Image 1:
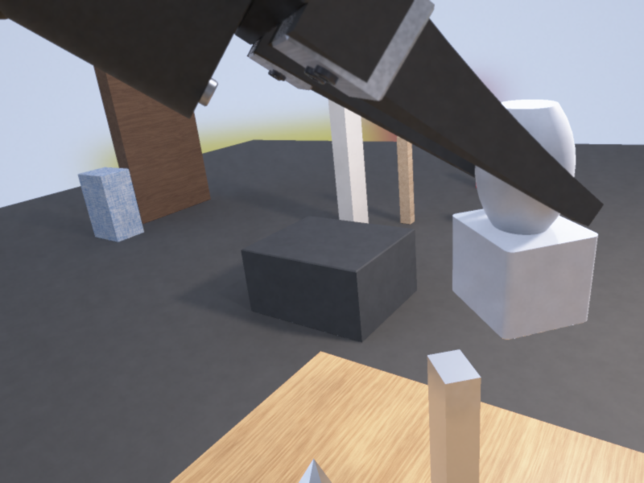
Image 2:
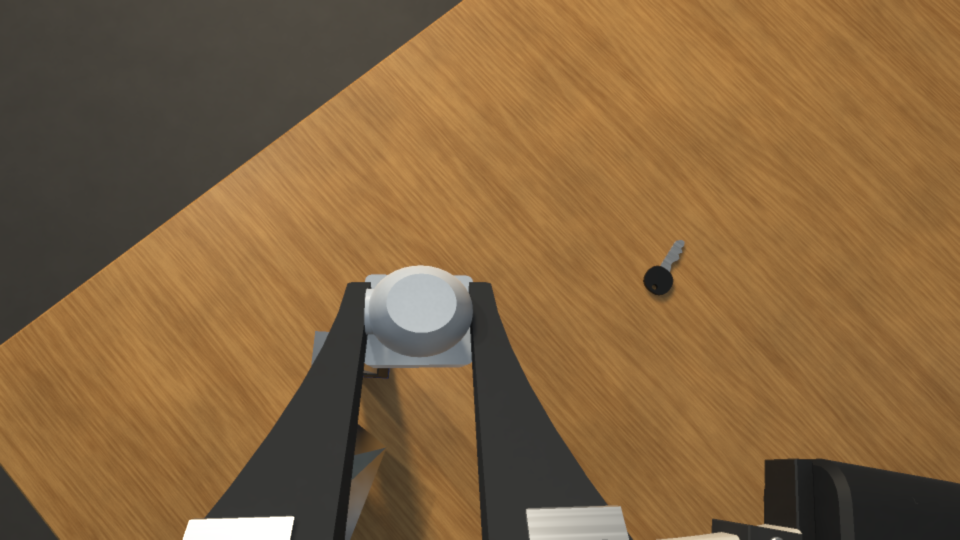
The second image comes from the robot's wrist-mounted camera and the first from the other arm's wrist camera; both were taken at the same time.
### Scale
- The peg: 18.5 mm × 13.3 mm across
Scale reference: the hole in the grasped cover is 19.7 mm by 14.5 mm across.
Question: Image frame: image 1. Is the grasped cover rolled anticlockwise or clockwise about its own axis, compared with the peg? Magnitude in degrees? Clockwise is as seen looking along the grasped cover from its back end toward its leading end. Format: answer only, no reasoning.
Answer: 3.8° anticlockwise

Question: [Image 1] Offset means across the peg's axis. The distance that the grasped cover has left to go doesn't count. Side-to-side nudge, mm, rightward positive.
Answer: -19 mm

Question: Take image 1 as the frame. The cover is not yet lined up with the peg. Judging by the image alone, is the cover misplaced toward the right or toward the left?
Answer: Toward the right

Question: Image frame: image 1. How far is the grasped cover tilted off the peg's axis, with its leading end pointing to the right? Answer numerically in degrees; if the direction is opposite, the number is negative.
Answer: -0.7

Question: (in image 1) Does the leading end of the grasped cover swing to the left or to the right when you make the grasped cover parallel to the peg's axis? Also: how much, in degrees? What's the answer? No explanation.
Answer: 0.7° right

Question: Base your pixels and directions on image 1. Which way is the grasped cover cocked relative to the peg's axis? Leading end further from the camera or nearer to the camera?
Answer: further

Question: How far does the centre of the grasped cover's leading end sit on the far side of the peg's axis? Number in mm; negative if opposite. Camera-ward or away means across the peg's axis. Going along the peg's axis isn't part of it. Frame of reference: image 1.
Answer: -25

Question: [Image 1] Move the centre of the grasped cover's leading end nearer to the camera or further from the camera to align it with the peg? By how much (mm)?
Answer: 25 mm further
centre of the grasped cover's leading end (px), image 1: (514, 304)
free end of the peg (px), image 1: (452, 365)
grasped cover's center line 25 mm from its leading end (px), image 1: (519, 222)
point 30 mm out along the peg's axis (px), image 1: (452, 294)
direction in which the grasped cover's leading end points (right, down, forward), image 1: [0.09, 0.92, 0.38]
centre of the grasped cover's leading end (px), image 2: (417, 328)
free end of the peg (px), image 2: (337, 349)
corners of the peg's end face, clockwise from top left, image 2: (315, 331), (363, 334), (360, 368), (311, 366)
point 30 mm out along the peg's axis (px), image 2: (323, 343)
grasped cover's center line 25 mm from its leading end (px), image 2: (419, 319)
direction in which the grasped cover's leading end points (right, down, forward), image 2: [-0.12, 0.20, 0.97]
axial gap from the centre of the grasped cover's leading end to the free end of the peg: 41 mm
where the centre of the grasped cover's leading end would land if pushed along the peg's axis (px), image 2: (419, 339)
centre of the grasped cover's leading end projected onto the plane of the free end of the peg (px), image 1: (509, 418)

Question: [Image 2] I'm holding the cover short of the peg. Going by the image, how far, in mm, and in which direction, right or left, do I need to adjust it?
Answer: 31 mm, left

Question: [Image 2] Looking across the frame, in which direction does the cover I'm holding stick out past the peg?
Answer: To the right.
